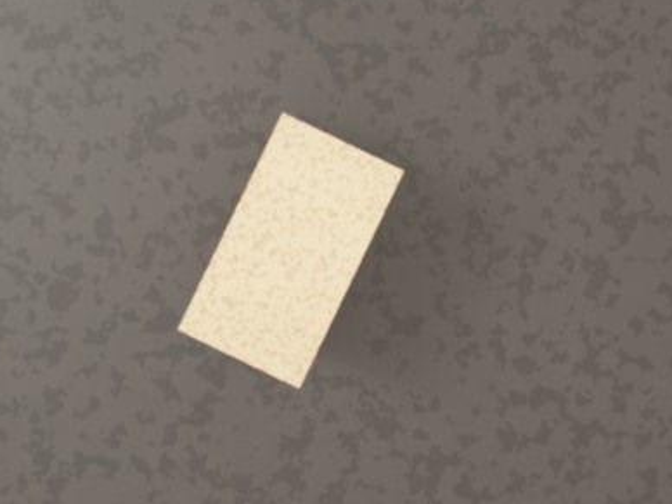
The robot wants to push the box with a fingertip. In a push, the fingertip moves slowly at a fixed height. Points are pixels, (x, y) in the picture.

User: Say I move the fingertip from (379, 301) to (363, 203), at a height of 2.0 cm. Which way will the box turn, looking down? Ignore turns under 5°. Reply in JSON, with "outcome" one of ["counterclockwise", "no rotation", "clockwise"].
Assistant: {"outcome": "counterclockwise"}

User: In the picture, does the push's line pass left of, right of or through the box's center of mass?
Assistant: Right of it

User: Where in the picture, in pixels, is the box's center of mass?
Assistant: (294, 243)
